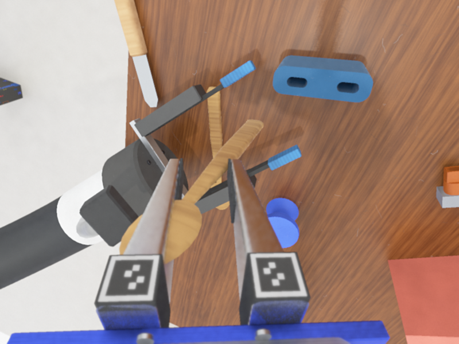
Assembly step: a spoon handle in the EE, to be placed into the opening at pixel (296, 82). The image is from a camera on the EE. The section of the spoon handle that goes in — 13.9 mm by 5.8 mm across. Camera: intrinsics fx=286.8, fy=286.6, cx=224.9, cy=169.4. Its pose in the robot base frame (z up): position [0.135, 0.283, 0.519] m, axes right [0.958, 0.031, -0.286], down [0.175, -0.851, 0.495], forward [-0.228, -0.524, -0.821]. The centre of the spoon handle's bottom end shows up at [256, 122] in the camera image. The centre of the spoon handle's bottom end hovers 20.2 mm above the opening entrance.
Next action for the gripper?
Tilt the spoon handle's tail end 5 degrees right, pivoting on its leading end. Shift the spoon handle 15.6 mm right and 35.1 mm closer to the camera. Then push it straight in.
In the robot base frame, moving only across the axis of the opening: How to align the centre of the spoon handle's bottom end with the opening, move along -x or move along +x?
+x
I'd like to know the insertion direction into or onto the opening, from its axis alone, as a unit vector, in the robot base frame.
[0.00, 0.00, -1.00]
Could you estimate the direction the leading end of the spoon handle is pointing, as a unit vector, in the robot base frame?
[0.08, -0.03, -1.00]
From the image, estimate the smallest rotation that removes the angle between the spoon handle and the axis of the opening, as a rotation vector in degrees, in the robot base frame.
[2, 5, 0]
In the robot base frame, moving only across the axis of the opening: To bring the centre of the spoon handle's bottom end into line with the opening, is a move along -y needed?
no
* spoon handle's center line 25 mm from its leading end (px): [246, 133]
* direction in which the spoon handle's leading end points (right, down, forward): [0.36, -0.46, 0.81]
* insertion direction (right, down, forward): [0.29, -0.50, 0.82]
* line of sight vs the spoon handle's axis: 24 degrees
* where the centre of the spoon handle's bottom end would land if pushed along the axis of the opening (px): [261, 113]
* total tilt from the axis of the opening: 5 degrees
